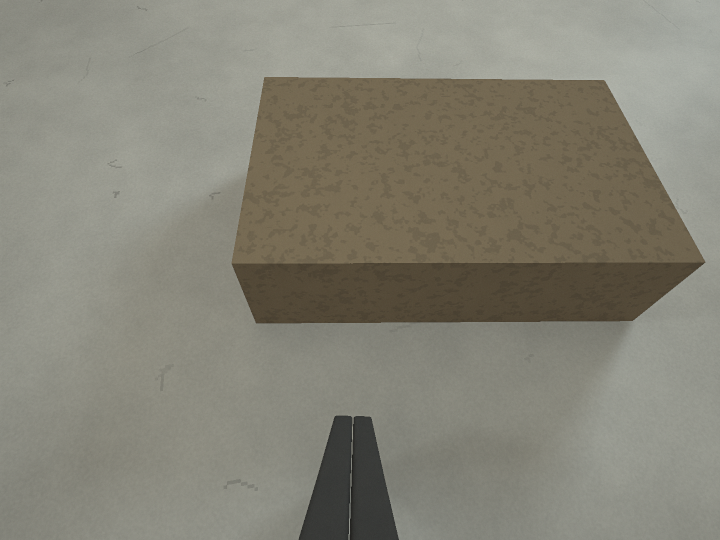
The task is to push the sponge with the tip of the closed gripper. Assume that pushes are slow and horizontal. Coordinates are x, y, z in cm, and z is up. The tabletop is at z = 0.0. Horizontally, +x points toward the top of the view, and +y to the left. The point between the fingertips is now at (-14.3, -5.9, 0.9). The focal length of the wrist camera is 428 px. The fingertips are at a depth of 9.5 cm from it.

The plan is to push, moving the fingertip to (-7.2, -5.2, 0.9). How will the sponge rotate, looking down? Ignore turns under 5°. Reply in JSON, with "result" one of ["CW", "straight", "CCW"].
{"result": "CW"}

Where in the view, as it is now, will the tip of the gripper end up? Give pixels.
(330, 199)

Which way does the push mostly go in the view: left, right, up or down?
up
